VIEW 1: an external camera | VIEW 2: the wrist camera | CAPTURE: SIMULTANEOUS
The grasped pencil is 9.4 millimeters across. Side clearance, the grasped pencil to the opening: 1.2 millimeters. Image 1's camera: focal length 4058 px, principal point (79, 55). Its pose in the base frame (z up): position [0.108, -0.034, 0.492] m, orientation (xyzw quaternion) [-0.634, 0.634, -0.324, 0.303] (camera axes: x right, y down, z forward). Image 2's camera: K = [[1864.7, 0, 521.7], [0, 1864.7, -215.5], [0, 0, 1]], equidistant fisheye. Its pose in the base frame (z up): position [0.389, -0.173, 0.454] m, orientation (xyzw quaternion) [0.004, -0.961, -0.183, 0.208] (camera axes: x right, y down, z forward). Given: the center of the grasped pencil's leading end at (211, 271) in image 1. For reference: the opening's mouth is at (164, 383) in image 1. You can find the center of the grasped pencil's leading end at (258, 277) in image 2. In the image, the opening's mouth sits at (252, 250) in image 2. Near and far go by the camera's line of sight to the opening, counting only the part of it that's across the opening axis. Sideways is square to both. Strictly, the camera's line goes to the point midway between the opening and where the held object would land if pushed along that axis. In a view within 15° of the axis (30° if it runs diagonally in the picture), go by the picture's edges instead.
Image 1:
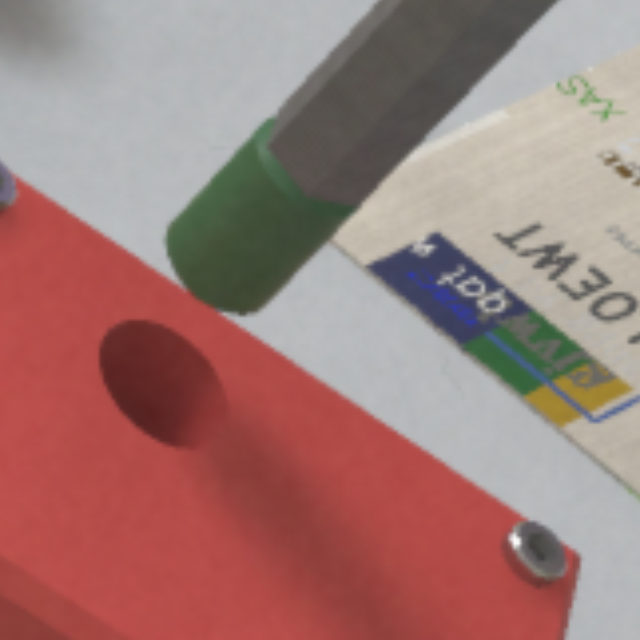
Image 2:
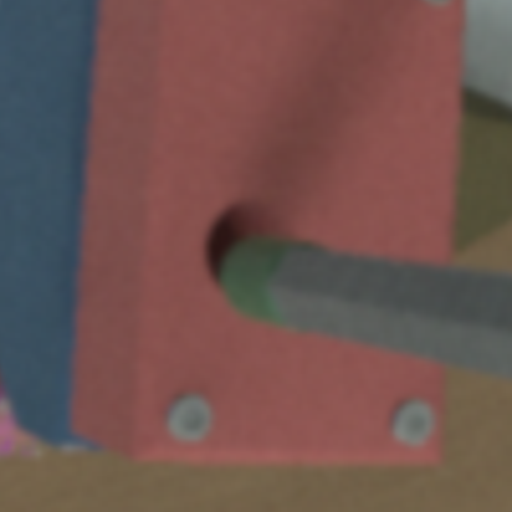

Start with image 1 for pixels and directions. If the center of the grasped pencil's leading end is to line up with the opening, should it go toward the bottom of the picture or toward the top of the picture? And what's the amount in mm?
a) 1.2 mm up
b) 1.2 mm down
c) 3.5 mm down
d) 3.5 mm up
c
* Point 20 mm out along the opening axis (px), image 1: (314, 236)
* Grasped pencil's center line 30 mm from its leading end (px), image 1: (441, 27)
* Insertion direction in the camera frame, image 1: [-0.53, 0.59, 0.61]
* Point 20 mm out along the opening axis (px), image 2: (323, 257)
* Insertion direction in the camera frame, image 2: [-0.50, 0.19, 0.85]
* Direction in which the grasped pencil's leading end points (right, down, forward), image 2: [-0.49, 0.17, 0.86]
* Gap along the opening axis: 9.4 mm
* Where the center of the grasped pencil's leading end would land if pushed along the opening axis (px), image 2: (227, 273)
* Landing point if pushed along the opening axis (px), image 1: (142, 339)
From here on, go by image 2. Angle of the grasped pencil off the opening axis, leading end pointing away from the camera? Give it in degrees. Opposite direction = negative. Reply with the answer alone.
+1
